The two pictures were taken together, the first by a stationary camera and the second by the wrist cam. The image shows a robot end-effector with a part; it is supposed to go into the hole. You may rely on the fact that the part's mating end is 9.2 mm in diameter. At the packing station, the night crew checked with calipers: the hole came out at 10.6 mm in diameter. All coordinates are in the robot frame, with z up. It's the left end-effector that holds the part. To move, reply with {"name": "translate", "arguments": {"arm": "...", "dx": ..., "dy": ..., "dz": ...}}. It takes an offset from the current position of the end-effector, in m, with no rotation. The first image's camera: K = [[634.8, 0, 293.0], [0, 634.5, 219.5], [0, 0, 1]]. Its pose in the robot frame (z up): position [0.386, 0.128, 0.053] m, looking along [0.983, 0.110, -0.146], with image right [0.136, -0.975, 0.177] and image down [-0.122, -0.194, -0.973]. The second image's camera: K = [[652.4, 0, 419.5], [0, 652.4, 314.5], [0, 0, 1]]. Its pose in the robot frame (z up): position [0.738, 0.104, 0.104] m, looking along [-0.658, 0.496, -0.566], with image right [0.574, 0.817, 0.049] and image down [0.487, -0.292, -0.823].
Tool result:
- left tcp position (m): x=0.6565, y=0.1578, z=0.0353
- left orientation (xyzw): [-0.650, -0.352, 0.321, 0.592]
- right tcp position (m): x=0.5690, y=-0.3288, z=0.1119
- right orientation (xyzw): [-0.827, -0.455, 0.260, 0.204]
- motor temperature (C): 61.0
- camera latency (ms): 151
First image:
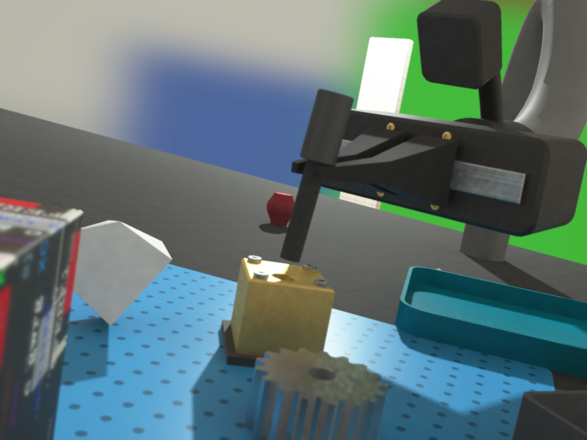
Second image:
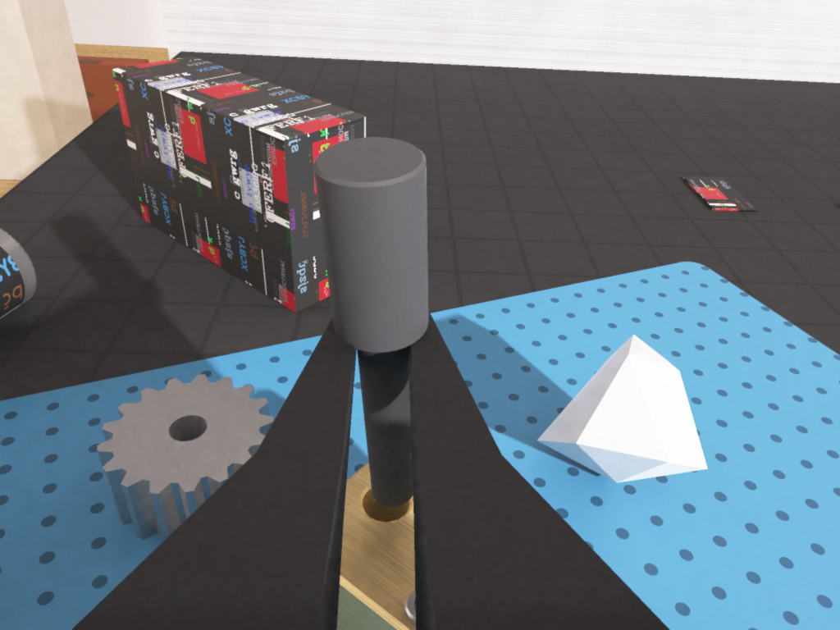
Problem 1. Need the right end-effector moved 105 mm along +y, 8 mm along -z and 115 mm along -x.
{"name": "translate", "arguments": {"arm": "right", "dx": -0.1150, "dy": 0.1050, "dz": -0.0080}}
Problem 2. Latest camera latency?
151 ms
